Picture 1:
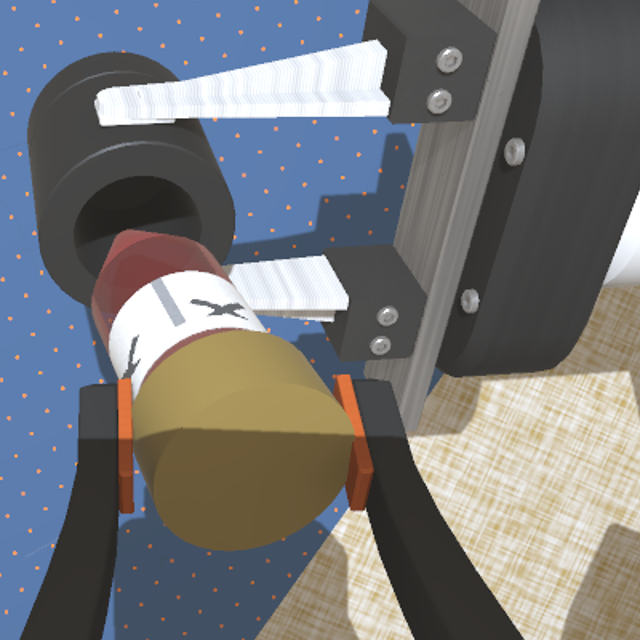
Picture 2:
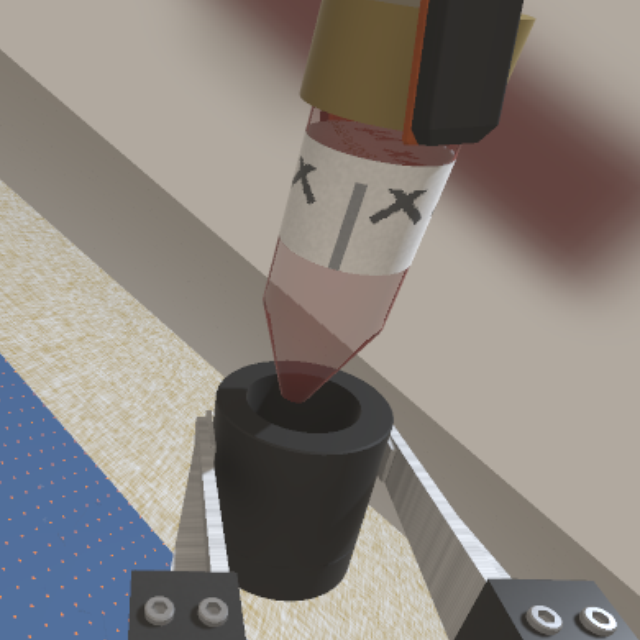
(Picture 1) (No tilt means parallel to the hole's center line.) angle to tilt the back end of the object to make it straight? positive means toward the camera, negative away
-3°
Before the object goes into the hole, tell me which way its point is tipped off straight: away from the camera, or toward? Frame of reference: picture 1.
Away
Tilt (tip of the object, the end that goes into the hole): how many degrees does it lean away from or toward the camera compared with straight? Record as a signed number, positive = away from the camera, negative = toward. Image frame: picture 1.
3°
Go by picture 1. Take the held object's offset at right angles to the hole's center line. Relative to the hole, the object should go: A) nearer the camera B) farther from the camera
A
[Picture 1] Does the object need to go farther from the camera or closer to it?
Closer to the camera, by 1.2 mm.
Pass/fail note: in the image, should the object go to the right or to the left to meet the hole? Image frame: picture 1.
To the right
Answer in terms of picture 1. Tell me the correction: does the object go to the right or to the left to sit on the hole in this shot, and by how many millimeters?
To the right, 2.3 millimeters
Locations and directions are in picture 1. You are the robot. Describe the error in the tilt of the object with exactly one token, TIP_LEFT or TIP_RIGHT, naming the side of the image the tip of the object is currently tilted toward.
TIP_LEFT
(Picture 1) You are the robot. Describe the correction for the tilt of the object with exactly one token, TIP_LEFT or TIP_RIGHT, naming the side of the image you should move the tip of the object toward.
TIP_RIGHT
